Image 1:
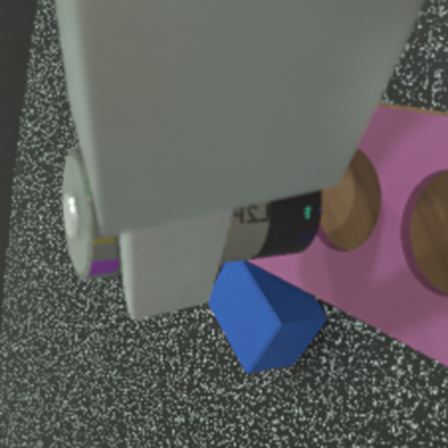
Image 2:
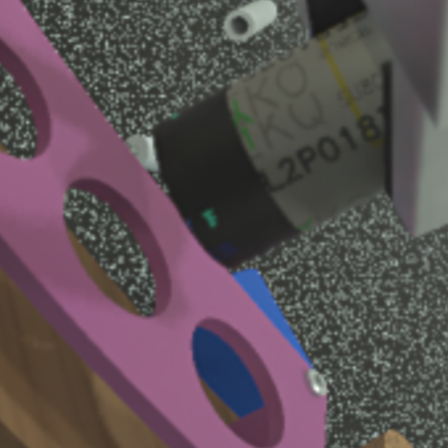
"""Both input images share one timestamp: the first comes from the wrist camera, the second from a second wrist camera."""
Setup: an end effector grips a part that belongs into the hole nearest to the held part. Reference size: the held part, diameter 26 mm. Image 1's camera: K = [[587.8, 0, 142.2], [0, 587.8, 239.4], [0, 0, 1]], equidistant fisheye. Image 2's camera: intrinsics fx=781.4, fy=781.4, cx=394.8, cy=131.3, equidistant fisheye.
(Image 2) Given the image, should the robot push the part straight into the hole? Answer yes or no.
No. Tilt the part's rear end 5° toward the top of the picture and 7° nearer to the camera, pivoting on its tip. Then push it straight in.
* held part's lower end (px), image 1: [290, 197]
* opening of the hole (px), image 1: [341, 197]
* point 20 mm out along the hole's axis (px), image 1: [279, 196]
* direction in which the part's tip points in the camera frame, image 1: [0.95, -0.09, 0.31]
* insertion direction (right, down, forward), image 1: [0.90, -0.03, 0.44]
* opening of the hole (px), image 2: [119, 246]
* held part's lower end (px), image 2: [195, 196]
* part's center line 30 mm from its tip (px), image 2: [362, 107]
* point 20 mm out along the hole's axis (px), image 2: [211, 185]
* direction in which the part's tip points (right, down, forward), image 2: [-0.89, 0.46, 0.01]
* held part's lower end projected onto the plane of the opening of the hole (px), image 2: [119, 246]
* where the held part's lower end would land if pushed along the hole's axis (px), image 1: [341, 198]
